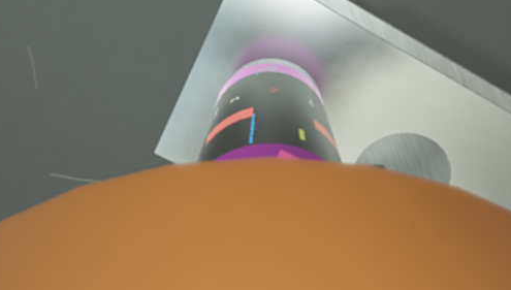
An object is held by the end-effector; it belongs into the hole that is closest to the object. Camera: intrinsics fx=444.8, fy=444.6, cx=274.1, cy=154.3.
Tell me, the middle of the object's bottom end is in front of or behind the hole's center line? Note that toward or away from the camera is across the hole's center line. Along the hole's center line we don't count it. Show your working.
Leading end at (269, 114), hole at (271, 109)
Gap along the axis ≈ 12.5 mm
Pushed straight in, it lands at (272, 103)
Its miss has a component of 6.2 px toward the viewer
Scale that way ≈ 2.44 px/mm
Offset = 6.2 / 2.44 = 2.5 mm
Answer: in front
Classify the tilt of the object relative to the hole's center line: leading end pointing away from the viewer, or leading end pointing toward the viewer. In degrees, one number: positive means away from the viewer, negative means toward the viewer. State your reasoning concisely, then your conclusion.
If it were straight, the object would be seen about 21° from end-on
It's seen about 21° from end-on
Its rear end leans 21 - 21 = 0°
Answer: 0
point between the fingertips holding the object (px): (269, 207)
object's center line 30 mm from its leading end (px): (269, 150)
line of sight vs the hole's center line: 21 deg
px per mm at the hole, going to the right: 2.6
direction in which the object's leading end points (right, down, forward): [-0.01, -0.44, 0.90]
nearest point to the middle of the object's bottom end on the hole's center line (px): (268, 121)
